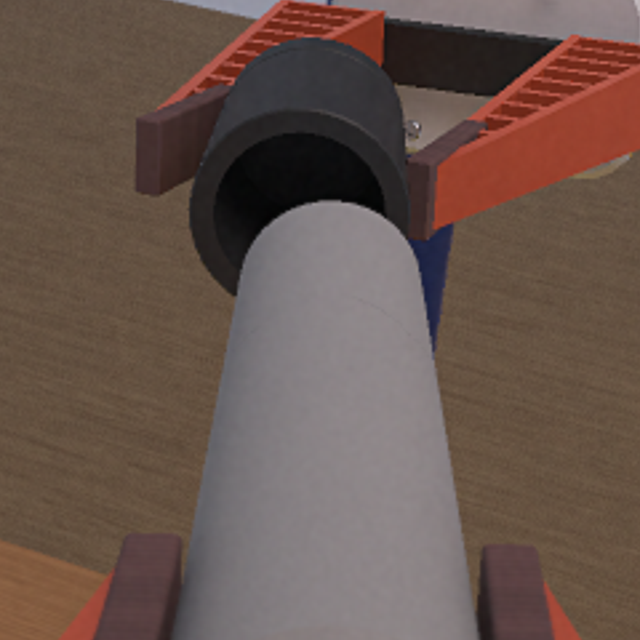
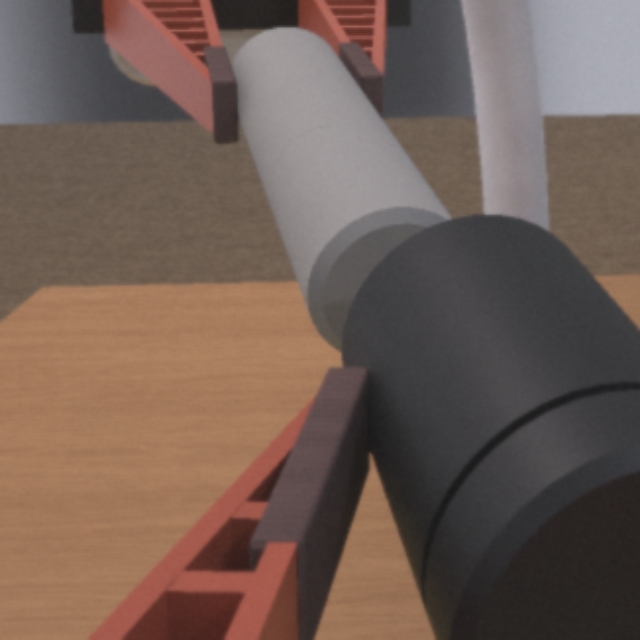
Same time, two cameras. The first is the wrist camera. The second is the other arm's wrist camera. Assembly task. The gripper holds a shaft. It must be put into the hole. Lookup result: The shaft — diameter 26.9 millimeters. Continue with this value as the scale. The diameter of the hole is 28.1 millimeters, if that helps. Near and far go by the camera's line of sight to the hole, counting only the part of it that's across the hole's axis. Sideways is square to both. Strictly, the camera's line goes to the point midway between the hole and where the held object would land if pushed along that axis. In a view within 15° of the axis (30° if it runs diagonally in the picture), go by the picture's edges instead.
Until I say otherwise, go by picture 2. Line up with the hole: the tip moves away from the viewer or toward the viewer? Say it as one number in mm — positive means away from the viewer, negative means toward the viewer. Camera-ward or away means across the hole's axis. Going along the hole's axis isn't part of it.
-0.4

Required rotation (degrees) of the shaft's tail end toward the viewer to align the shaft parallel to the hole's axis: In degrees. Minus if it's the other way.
-1.8

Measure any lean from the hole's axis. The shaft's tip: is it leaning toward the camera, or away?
away

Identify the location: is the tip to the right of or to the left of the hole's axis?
left

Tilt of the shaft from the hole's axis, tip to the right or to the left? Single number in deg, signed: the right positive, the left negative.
0.5

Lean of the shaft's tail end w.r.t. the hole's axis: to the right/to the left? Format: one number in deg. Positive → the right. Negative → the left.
-0.5
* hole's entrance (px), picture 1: [300, 215]
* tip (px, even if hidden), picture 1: [330, 283]
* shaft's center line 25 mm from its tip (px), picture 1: [330, 343]
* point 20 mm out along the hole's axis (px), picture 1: [293, 255]
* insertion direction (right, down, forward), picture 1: [-0.06, -0.27, 0.96]
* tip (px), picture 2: [397, 291]
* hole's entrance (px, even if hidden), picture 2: [471, 333]
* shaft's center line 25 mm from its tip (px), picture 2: [364, 229]
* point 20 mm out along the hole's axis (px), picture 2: [438, 275]
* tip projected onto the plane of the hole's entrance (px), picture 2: [430, 359]
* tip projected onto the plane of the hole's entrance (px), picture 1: [334, 235]

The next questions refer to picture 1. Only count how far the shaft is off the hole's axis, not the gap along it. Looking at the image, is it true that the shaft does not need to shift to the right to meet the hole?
Yes

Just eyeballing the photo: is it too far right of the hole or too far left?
It's too far right.
